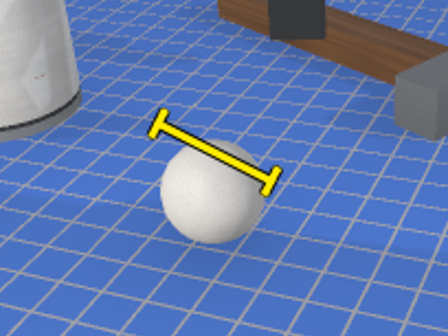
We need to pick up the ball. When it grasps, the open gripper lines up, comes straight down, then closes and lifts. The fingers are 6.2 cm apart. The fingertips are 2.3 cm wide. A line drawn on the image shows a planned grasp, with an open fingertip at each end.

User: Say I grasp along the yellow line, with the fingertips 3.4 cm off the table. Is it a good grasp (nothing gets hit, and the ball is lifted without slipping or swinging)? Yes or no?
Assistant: No
